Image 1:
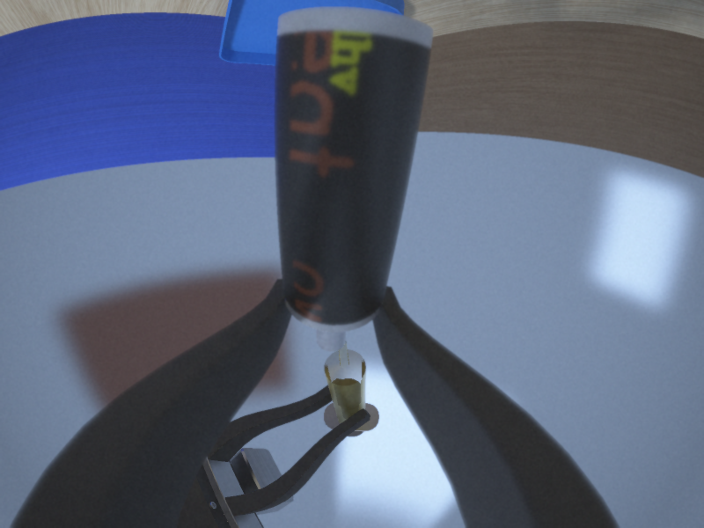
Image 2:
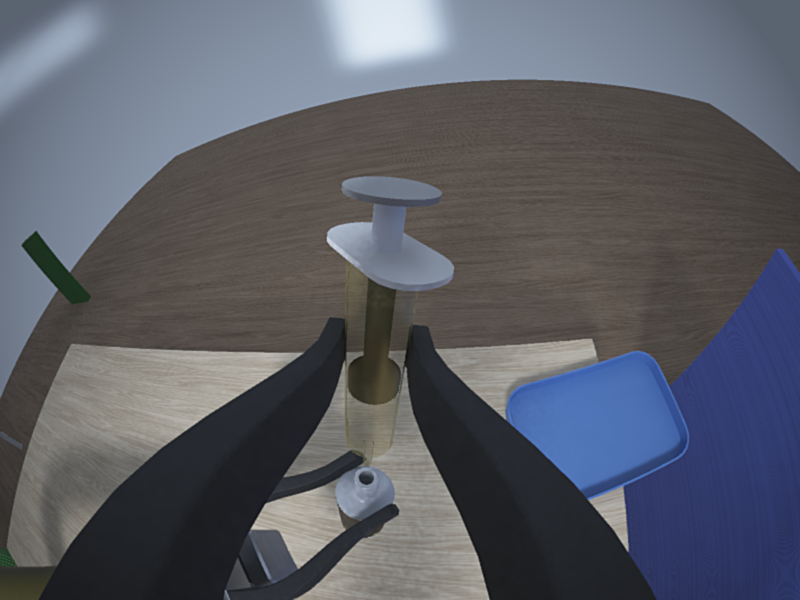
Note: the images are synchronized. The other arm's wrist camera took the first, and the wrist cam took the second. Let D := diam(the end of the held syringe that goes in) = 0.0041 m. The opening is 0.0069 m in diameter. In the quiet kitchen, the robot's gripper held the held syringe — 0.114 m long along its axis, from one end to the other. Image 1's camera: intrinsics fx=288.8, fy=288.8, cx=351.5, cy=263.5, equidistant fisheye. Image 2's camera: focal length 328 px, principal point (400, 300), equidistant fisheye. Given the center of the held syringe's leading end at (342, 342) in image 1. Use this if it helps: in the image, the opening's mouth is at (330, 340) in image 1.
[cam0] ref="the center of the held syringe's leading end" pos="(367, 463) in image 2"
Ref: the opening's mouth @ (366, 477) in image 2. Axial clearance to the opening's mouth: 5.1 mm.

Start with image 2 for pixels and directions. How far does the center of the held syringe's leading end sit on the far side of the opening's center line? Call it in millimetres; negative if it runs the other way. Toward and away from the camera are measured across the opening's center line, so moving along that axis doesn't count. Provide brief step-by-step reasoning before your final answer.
Image 2: tip at (367, 463), opening at (366, 477)
Image 1: tip at (342, 342), opening at (330, 340)
Let g be the gap along the axis, d the offset away from image 2's camera, and s the offset to the right in image 2
s ≈ -0.1 mm
In image 2 it looks 6.5 mm out along the axis: 0.32 g + 0.95 d = 6.5
In image 1 it looks 0.8 mm out along the axis: 0.59 g - 0.45 d - 0.67 s = 0.8
Solving: g = 5.1 mm, d = 5.1 mm
Answer: 5.1
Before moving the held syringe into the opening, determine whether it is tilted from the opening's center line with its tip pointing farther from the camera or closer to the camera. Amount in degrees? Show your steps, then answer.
If it were straight, the held syringe would be seen about 21° from end-on
It's seen about 29° from end-on
Its tail end leans 29 - 21 = 8° farther from the camera, so its tip points closer to the camera
Answer: closer, 8°
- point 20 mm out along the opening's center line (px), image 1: (329, 367)
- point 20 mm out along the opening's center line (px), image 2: (367, 462)
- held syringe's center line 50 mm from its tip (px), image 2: (373, 388)
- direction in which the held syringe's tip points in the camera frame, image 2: [-0.11, 0.84, 0.53]
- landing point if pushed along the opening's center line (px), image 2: (366, 467)
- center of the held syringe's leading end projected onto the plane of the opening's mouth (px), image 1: (342, 334)
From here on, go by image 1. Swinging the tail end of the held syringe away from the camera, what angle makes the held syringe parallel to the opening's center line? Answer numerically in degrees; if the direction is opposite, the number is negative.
-5
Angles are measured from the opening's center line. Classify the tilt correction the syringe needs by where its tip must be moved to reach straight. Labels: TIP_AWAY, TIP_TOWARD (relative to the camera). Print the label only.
TIP_AWAY
